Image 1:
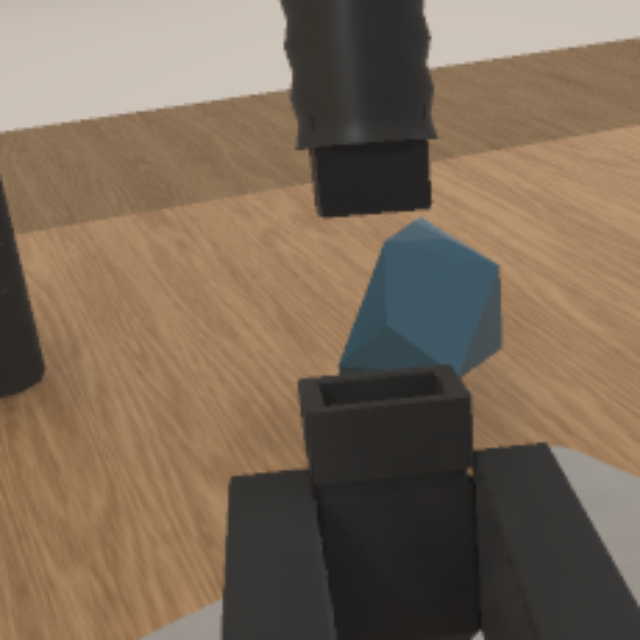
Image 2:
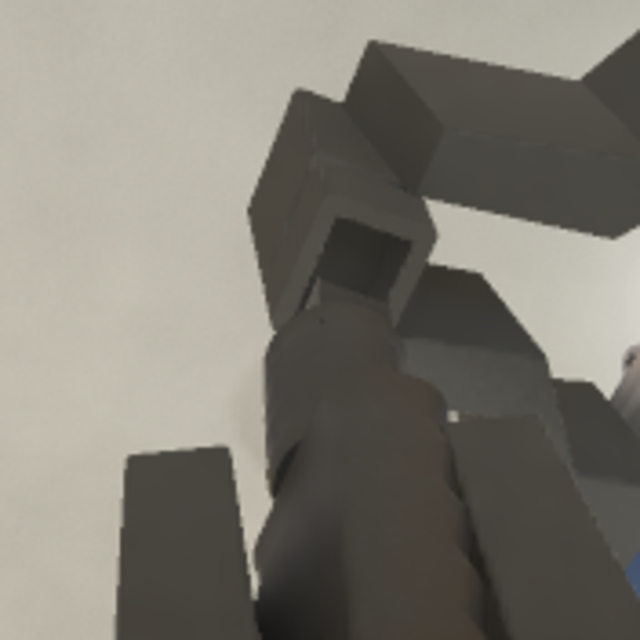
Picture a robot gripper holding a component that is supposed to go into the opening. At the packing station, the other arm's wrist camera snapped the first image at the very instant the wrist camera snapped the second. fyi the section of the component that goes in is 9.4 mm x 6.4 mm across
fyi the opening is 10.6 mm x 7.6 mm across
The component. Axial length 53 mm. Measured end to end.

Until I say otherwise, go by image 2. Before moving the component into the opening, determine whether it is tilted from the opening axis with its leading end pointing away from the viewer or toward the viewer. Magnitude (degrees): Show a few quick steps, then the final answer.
Leading end at [332, 336]
30 mm back along its center line: [353, 553]
If it were straight, that would be at [391, 563]
The difference has a component of 18.1 px toward the viewer
At about 10.98 px/mm, that's 18.1 / 10.98 = 1.6 mm
Its rear end leans asin(1.6 / 30) = 3° that way, so its leading end points away from the viewer
Answer: away, 3°
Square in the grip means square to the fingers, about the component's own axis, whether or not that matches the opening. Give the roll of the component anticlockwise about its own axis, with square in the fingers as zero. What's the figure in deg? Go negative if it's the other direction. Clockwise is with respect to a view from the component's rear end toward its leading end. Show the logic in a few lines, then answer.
Across its leading end, its midline runs from [298, 325] to [365, 348]
Square in the fingers, that would run from [296, 338] to [368, 335]
So it's rolled about 24° clockwise
Answer: -24
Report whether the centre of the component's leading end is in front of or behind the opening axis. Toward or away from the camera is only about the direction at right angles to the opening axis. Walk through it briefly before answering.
Image 2: leading end at [332, 336], opening at [353, 281]
Image 1: leading end at [373, 212], opening at [381, 387]
Let g be the gap along the axis, d the offset away from image 2's camera, and s the offset to the right in image 2
s ≈ -3.1 mm
In image 2 it looks 3.8 mm out along the axis: 0.5 g + 0.86 d + 0.02 s = 3.8
In image 1 it looks 14.6 mm out along the axis: 0.96 g - 0.18 d - 0.19 s = 14.6
Solving: g = 13.9 mm, d = -3.6 mm
Answer: in front
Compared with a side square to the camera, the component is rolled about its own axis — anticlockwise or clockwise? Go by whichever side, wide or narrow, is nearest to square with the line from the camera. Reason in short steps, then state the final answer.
Across its leading end, its midline runs from [298, 325] to [365, 348]
Square to the camera, that would run from [296, 340] to [367, 333]
So it's rolled about 27° clockwise
Answer: clockwise
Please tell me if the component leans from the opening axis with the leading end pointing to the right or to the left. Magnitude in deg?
right, 4°
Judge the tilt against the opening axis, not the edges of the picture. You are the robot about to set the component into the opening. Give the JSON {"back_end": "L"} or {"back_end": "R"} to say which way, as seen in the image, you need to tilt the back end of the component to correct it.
{"back_end": "R"}
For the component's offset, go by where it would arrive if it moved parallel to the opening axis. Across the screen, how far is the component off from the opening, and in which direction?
3.1 mm to the left
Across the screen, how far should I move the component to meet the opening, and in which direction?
3.1 mm to the right
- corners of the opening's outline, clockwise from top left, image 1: [318, 382], [433, 370], [447, 392], [324, 405]
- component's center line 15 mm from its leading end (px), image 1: [354, 13]
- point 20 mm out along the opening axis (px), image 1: [360, 139]
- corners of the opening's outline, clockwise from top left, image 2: [338, 216], [414, 243], [368, 340], [294, 317]
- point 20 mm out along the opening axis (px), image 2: [389, 402]
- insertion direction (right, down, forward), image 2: [-0.17, -0.70, 0.69]
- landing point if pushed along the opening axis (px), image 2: [311, 256]
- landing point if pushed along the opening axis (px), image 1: [385, 372]
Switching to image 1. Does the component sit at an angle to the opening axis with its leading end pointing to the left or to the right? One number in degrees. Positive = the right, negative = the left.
1
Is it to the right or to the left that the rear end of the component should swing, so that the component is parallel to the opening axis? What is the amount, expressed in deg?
right, 1°
